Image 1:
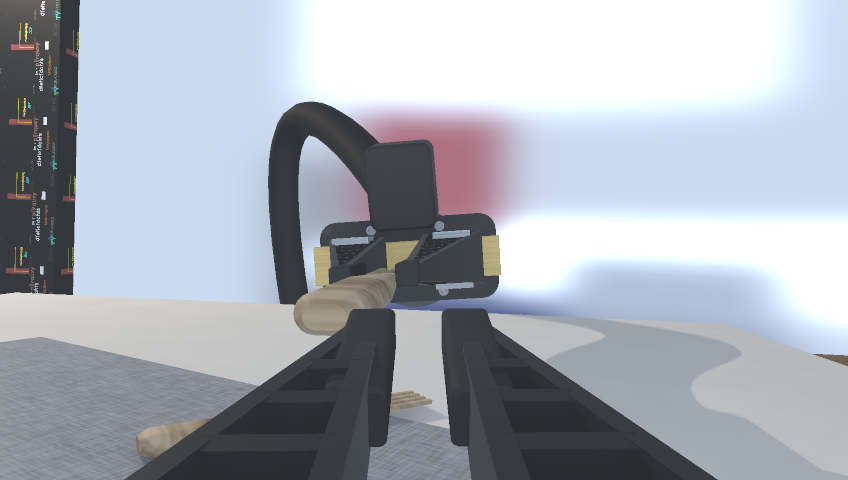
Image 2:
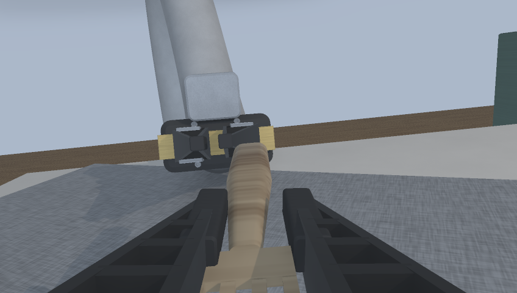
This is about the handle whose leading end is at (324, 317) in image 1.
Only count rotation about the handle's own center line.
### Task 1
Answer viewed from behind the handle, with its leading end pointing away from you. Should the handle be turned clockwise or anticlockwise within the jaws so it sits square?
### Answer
clockwise
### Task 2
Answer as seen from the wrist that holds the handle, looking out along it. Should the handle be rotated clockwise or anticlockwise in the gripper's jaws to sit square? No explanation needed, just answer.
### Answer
clockwise
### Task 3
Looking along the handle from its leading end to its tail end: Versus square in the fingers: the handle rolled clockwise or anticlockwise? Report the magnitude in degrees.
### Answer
5.1° clockwise
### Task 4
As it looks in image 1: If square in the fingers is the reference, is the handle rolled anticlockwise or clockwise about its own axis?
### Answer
clockwise
